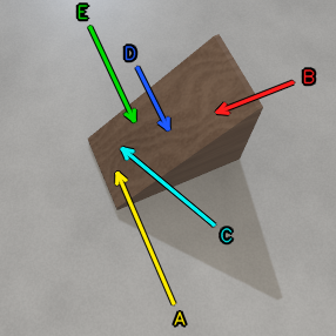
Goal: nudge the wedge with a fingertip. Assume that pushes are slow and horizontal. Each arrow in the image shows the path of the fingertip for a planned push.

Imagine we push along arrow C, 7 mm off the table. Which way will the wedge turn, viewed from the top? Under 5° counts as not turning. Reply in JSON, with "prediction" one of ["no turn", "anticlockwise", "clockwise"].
{"prediction": "clockwise"}
